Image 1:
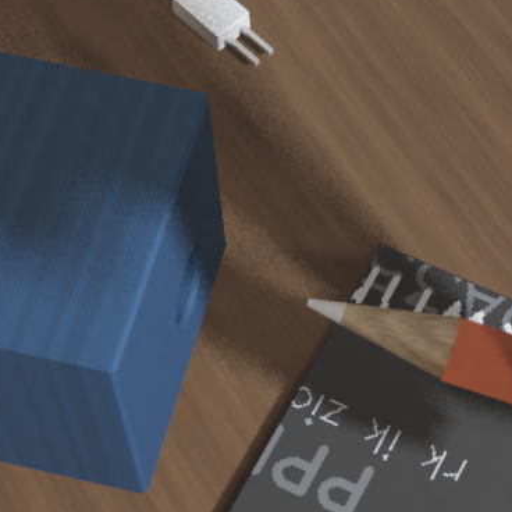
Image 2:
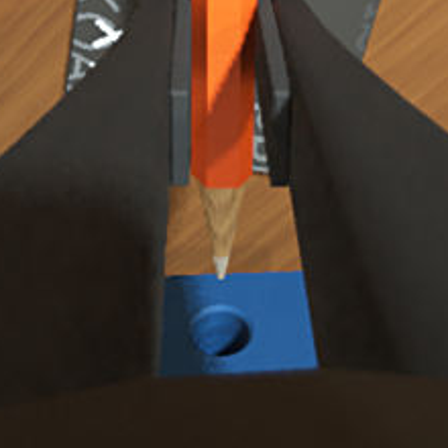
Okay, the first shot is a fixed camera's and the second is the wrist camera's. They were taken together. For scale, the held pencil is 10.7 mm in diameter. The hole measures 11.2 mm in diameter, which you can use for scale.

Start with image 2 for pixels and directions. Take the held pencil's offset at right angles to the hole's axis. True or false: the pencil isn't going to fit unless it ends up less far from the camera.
False
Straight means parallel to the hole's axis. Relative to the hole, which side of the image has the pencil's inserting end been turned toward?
Left
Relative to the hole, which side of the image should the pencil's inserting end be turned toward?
Right
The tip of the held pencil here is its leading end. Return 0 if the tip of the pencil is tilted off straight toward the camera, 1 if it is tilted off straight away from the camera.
0
